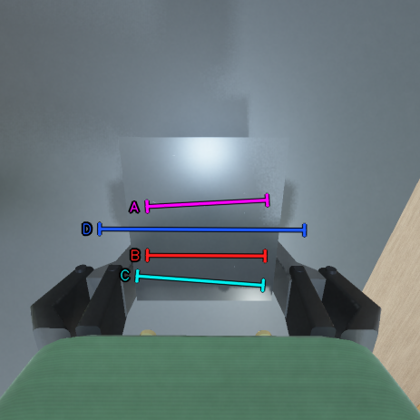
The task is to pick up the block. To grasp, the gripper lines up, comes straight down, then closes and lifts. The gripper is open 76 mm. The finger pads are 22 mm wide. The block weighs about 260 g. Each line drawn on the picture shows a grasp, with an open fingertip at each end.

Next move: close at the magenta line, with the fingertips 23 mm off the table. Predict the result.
It's held firmly, and lifts cleanly.
